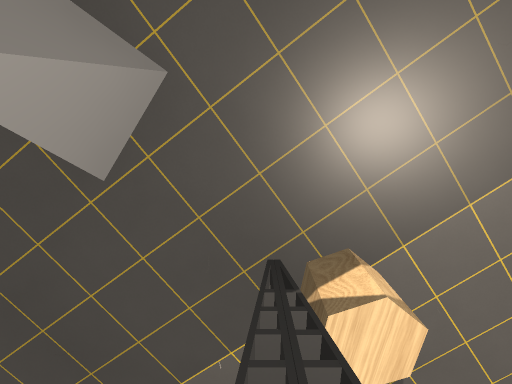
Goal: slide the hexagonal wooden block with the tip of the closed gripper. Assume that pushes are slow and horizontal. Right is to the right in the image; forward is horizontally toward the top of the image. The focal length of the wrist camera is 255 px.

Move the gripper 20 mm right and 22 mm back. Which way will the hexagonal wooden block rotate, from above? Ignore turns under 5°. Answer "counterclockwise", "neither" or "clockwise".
counterclockwise

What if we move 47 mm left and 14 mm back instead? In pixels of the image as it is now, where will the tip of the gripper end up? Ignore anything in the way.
[175, 292]
